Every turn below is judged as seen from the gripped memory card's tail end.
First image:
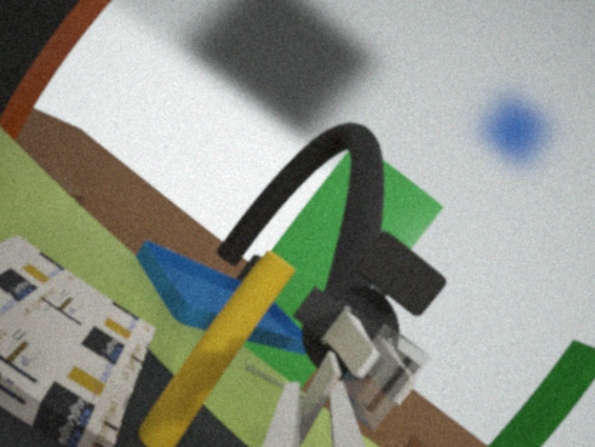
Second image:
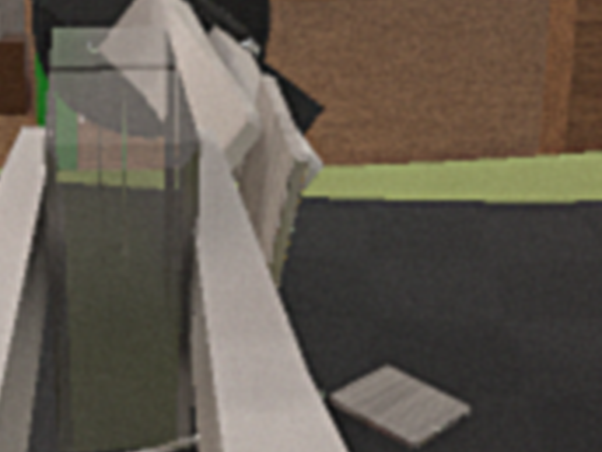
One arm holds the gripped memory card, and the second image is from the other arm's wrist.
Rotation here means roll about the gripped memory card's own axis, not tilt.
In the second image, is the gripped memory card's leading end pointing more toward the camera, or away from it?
toward

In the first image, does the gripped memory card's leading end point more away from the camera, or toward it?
away

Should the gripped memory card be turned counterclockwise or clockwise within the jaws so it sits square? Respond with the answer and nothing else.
counterclockwise

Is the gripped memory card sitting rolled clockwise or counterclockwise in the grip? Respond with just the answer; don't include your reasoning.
clockwise
